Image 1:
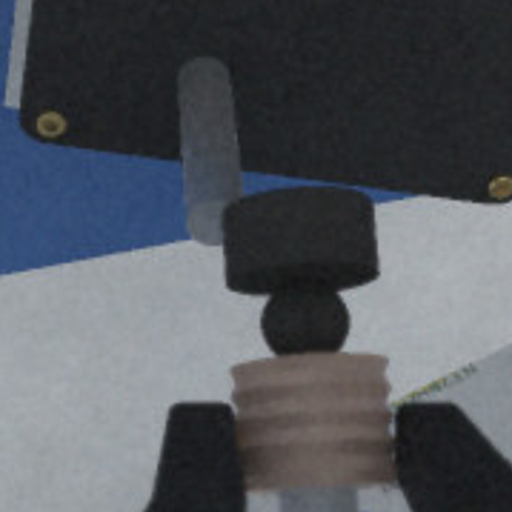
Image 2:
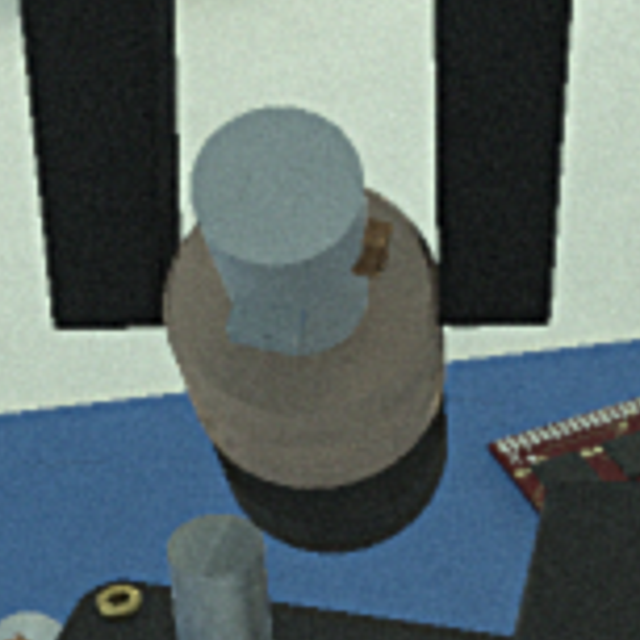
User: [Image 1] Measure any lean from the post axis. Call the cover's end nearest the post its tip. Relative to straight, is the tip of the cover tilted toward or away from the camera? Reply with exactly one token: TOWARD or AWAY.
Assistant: TOWARD
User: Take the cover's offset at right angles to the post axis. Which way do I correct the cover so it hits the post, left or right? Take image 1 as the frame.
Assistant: left
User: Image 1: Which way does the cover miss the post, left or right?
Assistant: right
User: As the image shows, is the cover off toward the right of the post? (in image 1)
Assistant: Yes
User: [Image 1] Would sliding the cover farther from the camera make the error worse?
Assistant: No
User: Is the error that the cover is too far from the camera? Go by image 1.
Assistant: No
